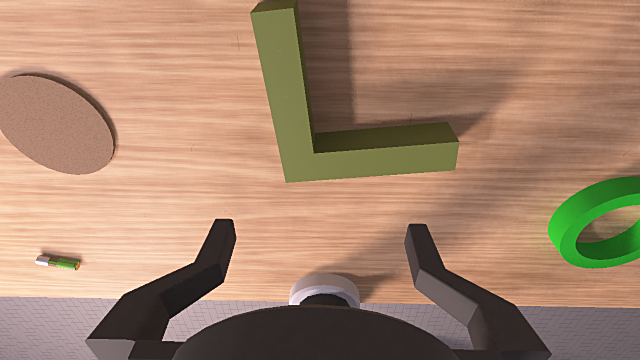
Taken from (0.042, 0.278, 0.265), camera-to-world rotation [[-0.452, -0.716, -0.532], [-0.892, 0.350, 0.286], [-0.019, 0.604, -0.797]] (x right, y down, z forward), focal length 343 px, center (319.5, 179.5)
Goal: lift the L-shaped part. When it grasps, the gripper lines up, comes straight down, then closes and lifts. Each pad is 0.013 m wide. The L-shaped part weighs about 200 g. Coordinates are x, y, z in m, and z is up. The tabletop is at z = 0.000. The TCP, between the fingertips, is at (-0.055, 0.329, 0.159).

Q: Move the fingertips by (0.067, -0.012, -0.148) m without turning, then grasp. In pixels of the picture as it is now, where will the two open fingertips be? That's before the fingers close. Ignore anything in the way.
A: (239, 1) and (351, 4)

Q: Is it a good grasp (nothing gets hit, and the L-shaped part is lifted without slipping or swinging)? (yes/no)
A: yes

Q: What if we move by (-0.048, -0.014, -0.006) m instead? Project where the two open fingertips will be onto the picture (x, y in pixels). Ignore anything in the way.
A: (314, 272) and (460, 276)

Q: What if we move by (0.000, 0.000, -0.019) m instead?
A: (243, 202) and (399, 206)

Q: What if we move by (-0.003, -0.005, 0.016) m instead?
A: (240, 259) and (428, 264)

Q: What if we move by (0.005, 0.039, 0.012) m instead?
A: (150, 270) and (321, 274)
